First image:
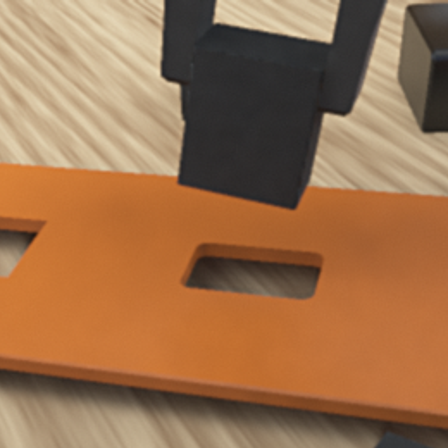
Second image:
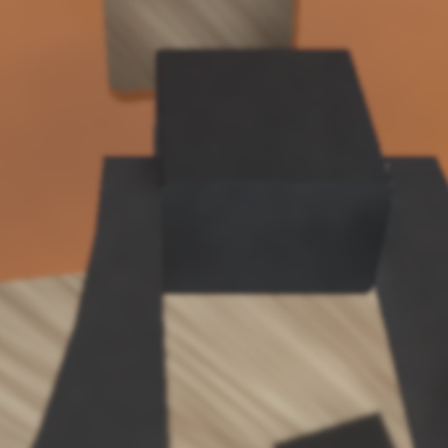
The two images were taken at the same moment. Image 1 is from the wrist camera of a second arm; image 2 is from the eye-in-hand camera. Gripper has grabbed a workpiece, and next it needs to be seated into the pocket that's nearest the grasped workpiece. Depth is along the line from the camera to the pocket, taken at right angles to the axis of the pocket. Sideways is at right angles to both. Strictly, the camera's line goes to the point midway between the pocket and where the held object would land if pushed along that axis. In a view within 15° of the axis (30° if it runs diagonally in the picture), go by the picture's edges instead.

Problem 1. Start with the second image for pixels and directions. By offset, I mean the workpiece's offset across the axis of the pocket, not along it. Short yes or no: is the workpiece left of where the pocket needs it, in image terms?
No

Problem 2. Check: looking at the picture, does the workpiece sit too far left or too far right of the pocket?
Too far right

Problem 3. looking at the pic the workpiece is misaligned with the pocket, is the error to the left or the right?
to the right

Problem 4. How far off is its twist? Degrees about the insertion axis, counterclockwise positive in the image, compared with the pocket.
-3

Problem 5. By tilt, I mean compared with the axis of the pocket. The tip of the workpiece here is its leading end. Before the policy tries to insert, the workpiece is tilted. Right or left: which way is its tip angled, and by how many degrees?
Right, 7 degrees

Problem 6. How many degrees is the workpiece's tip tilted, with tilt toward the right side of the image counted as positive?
7°

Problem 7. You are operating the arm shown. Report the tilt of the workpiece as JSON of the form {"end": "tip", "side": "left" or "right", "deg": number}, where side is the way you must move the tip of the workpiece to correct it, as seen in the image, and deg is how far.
{"end": "tip", "side": "left", "deg": 7}
